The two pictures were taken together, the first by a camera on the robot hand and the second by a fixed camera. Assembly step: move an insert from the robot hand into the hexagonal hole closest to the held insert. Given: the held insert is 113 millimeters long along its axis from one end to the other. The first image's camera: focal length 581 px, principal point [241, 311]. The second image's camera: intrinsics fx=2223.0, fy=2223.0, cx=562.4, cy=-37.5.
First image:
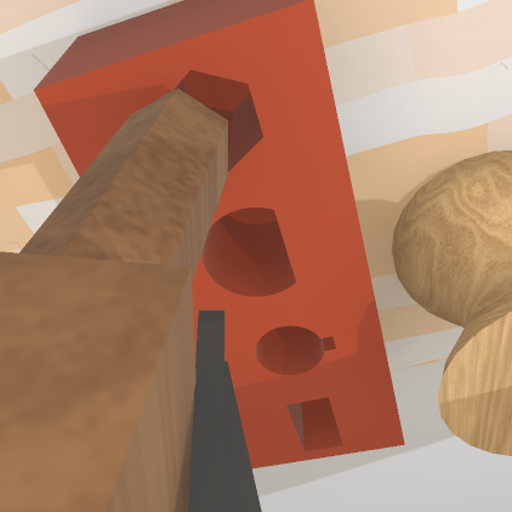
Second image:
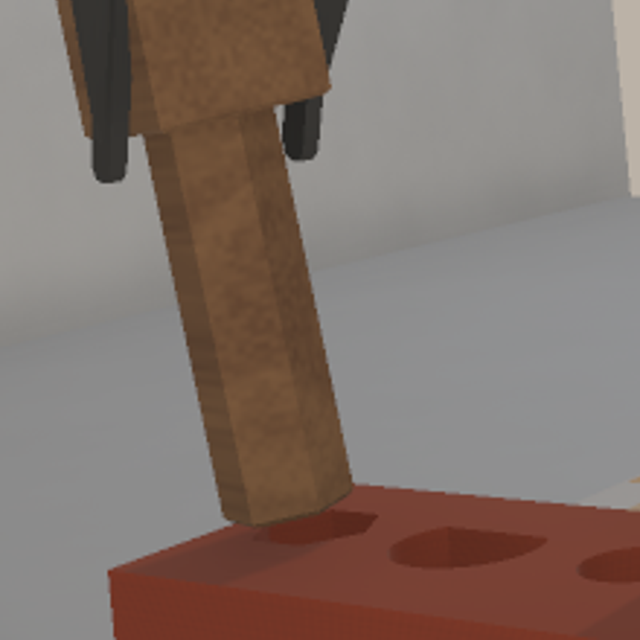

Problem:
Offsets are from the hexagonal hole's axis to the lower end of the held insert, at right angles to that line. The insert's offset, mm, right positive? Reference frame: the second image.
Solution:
-5 mm

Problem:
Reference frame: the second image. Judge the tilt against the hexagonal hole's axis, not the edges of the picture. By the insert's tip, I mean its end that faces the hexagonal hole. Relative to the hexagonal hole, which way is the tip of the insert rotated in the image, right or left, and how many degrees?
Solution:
Right, 6 degrees

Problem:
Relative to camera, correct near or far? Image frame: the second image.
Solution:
Far
